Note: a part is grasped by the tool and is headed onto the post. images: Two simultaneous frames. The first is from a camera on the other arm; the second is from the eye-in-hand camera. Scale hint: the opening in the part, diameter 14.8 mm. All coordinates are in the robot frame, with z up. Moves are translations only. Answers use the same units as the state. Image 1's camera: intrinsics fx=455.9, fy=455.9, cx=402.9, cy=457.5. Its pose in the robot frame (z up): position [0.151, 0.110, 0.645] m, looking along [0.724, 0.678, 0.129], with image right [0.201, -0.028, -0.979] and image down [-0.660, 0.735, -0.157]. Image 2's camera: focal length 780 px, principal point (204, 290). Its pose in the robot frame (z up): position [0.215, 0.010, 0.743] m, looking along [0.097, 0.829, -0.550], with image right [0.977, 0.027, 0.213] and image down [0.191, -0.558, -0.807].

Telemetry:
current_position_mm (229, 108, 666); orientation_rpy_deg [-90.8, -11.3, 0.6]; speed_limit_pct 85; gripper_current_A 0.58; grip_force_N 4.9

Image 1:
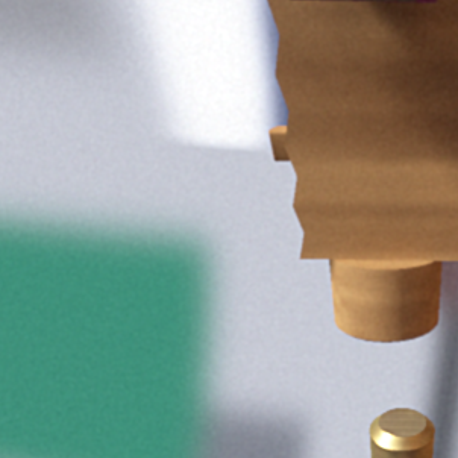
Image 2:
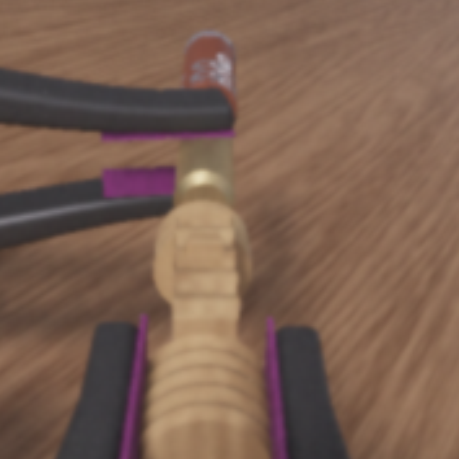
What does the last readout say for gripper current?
0.58 A

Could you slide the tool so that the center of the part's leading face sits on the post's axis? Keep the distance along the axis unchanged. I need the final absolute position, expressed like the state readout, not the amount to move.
(230, 108, 663)

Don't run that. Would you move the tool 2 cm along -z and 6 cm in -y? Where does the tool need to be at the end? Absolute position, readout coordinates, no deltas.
(229, 48, 646)
